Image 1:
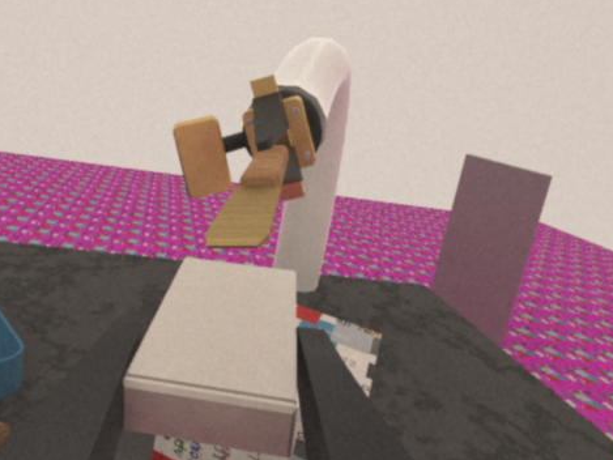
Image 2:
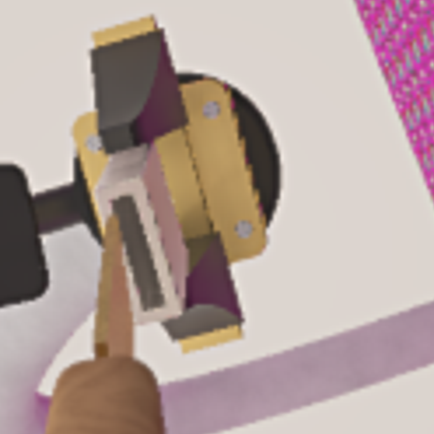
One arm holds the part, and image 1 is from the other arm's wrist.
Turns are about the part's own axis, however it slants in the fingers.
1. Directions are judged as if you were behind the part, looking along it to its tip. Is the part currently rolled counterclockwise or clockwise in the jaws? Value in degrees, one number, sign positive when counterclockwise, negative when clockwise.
12
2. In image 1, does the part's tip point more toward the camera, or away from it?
toward
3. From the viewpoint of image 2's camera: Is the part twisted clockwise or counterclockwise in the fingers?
counterclockwise
